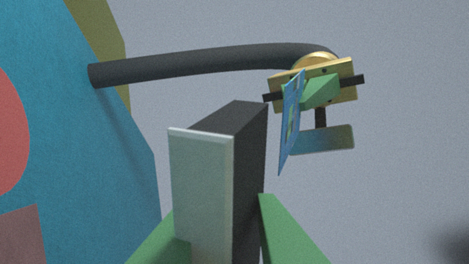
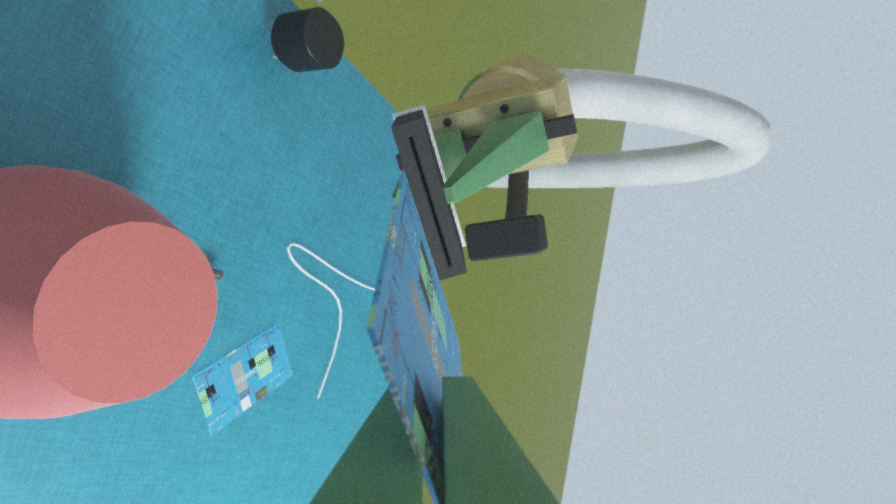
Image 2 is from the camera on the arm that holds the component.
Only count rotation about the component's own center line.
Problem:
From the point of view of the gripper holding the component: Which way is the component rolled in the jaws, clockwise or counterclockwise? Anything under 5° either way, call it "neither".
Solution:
counterclockwise

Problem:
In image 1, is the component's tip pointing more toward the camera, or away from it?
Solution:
toward

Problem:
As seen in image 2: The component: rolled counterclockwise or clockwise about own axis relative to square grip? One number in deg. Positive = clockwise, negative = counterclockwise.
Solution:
-16.3
